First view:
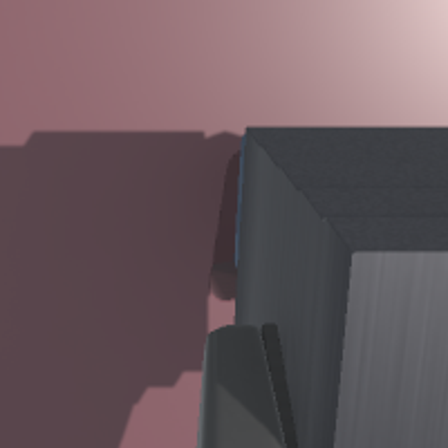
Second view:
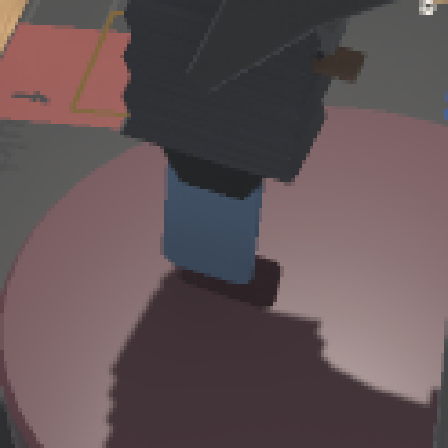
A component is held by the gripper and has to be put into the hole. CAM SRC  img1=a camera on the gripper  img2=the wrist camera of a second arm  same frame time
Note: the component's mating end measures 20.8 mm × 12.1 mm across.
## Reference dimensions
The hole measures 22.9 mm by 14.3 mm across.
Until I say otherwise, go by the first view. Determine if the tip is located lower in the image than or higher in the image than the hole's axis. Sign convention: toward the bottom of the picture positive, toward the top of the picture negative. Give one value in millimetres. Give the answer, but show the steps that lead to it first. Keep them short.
Tip at [276, 197], hole at [266, 230]
Gap along the axis ≈ 2.1 mm
Pushed straight in, it lands at [273, 195]
Its miss has a component of 35.6 px toward the top of the picture
Scale that way ≈ 6.61 px/mm
Offset = 35.6 / 6.61 = 5.4 mm
Answer: -5.4

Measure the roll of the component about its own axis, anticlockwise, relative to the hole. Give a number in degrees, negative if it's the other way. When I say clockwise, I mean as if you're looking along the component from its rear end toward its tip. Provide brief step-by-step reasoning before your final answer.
Across its tip, its midline runs from [240, 197] to [312, 197]
Matched to the hole, that would run from [240, 193] to [311, 201]
So it's rolled about 7° anticlockwise
Answer: 7

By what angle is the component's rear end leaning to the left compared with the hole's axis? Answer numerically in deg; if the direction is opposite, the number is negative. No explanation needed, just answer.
-1

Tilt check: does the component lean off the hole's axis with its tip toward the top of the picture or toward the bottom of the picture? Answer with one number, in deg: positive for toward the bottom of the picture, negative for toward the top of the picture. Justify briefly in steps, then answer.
Tip at [276, 197]
50 mm back along its center line: [369, 318]
If it were straight, that would be at [365, 273]
The difference has a component of 45.4 px toward the bottom of the picture
At about 9.42 px/mm, that's 45.4 / 9.42 = 4.8 mm
Its rear end leans asin(4.8 / 50) = 6° that way, so its tip points toward the top of the picture
Answer: -6
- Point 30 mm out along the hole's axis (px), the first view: [308, 275]
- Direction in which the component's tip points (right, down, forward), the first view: [0.00, -0.33, 0.94]
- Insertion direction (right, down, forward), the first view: [0.02, -0.24, 0.97]
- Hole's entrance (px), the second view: [236, 273]
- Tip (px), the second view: [214, 258]
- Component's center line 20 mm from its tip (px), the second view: [220, 190]
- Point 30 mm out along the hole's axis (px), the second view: [233, 167]
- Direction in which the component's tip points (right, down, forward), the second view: [-0.12, 0.72, 0.69]
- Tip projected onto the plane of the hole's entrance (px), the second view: [214, 265]

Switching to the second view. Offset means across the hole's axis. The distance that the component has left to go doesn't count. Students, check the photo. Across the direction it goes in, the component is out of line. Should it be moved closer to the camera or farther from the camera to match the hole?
Closer

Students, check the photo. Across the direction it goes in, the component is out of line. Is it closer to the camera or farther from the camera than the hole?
Farther

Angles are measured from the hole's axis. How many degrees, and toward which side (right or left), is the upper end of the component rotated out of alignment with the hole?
5° to the right

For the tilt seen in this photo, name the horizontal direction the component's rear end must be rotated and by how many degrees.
Left, 5°

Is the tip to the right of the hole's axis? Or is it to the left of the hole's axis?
Left

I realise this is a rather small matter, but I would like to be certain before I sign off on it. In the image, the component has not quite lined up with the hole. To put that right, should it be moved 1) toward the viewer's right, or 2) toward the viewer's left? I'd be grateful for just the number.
1
